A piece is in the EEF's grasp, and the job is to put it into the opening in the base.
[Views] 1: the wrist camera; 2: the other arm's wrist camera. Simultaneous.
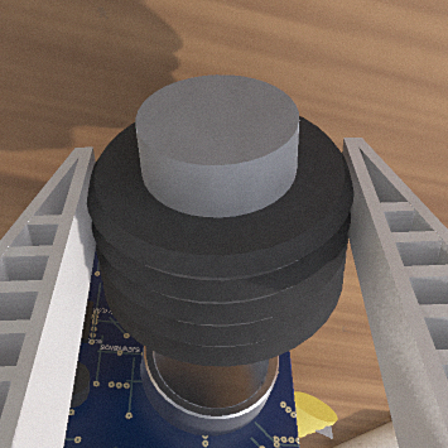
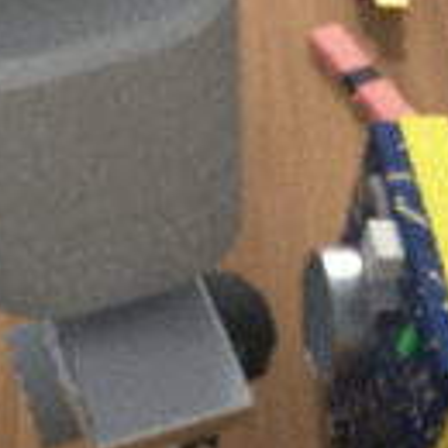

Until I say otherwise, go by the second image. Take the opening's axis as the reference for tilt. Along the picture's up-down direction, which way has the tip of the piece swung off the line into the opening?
Upward

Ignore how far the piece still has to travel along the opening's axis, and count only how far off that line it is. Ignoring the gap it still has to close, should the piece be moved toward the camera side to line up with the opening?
Yes

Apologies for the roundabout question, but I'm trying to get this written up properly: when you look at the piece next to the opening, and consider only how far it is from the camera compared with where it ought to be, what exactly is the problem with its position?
It's too far from the camera

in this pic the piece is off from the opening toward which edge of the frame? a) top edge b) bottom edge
a

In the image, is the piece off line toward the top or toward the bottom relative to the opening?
Toward the top

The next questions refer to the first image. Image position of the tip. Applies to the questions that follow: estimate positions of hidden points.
(225, 325)

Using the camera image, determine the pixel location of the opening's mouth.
(212, 350)

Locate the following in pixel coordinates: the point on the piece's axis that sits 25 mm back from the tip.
(222, 238)

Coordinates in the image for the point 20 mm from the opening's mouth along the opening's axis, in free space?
(228, 299)

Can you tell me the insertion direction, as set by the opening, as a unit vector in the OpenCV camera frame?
[-0.16, 0.72, 0.67]

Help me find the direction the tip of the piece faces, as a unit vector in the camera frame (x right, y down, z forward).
[0.03, 0.81, 0.59]

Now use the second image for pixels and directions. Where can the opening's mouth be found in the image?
(317, 319)

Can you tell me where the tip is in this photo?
(267, 317)

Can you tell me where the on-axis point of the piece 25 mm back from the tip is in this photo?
(152, 351)

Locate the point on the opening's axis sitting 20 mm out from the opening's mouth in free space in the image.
(222, 323)

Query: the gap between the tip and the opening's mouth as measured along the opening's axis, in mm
10.5

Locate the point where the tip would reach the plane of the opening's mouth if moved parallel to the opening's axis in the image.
(316, 315)

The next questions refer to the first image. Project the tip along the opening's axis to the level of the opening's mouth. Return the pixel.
(217, 350)

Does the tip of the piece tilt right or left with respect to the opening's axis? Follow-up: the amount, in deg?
13 degrees right

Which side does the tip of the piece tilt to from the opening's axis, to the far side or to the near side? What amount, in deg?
4 degrees to the near side

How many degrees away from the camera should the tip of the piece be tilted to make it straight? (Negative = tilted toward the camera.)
4°

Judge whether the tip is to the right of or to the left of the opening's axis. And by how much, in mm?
1.0 mm right

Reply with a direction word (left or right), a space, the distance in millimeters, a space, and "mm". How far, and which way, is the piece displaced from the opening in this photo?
right 1.0 mm
